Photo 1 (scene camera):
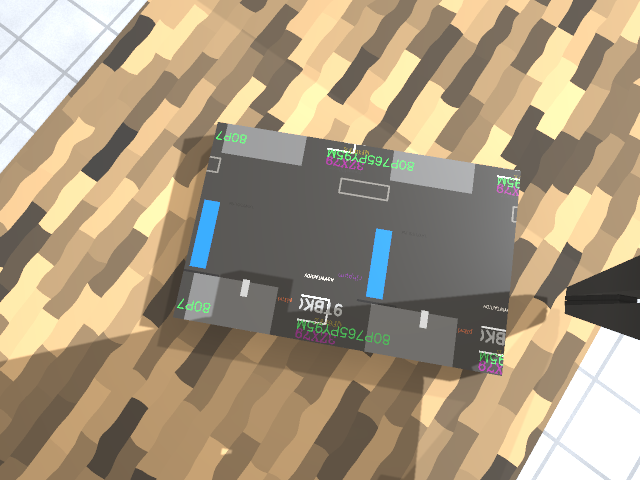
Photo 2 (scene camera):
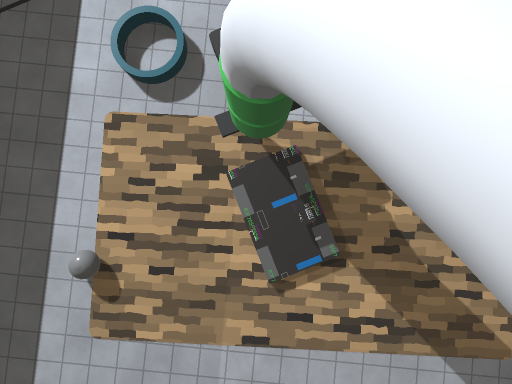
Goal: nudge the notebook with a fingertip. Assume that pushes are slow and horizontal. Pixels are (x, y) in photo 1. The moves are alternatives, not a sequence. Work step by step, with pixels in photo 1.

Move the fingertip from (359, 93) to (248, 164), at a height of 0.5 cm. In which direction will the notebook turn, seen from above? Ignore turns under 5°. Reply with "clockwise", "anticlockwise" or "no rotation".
Center of mass: (351, 244)
Looking along the push, its line passes 6.3 cm right of the center of mass.
Pushing on the right turns it counterclockwise.
Answer: anticlockwise

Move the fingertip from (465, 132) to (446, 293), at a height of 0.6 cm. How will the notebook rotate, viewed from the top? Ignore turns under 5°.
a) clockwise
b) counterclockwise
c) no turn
Center of mass: (351, 244)
Looking along the push, its line passes 4.9 cm left of the center of mass.
Pushing on the left turns it clockwise.
Answer: a

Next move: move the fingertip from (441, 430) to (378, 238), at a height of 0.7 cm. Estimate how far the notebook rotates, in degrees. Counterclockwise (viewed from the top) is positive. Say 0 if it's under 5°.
Center of mass: (351, 244)
Looking along the push, its line passes 1.4 cm right of the center of mass.
Pushing on the right turns it counterclockwise.
Answer: 16

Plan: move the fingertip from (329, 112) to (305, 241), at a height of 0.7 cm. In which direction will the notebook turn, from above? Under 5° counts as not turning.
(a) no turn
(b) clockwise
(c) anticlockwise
Center of mass: (351, 244)
Looking along the push, its line passes 2.2 cm right of the center of mass.
Pushing on the right turns it counterclockwise.
Answer: c

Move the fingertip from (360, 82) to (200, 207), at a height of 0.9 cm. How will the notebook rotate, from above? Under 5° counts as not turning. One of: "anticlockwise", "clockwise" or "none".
Center of mass: (351, 244)
Looking along the push, its line passes 6.1 cm right of the center of mass.
Pushing on the right turns it counterclockwise.
Answer: anticlockwise
